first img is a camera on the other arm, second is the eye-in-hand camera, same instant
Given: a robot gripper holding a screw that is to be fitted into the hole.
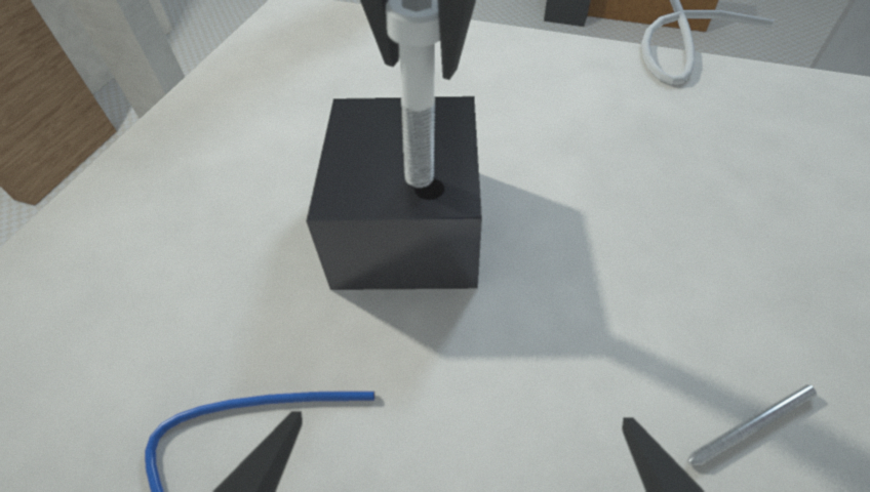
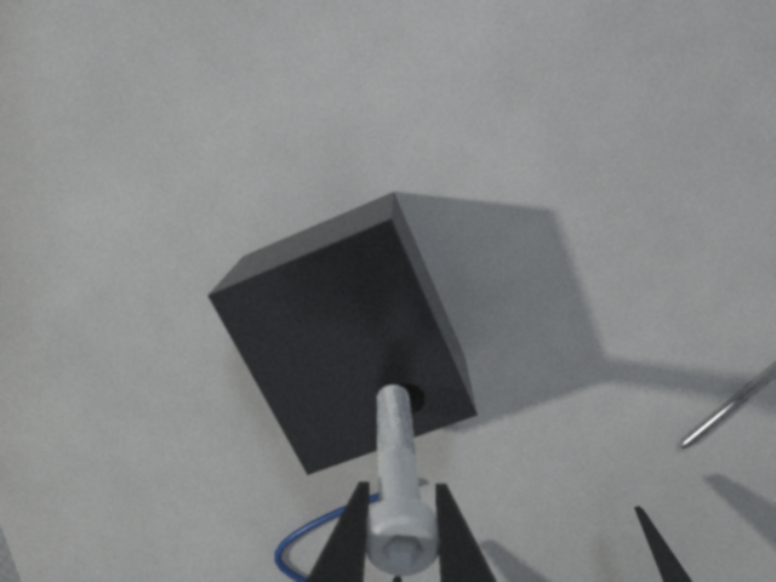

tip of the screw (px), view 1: (419, 177)
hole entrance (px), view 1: (429, 188)
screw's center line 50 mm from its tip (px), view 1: (417, 46)
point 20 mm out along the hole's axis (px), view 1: (426, 144)
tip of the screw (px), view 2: (392, 398)
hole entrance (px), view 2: (407, 399)
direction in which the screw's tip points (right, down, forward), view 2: [-0.01, -0.33, 0.94]
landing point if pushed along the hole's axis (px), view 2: (393, 394)
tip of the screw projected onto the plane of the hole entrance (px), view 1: (419, 182)

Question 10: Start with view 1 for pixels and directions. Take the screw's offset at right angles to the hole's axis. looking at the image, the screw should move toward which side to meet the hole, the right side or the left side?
the right side

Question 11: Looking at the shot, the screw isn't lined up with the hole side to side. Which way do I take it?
Right

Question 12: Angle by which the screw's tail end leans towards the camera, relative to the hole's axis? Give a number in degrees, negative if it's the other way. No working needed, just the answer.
1

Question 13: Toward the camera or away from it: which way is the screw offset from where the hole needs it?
Away

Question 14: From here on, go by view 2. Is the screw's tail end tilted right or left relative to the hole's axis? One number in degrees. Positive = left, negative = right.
-3

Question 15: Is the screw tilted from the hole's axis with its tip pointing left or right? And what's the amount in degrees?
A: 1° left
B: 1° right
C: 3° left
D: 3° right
C
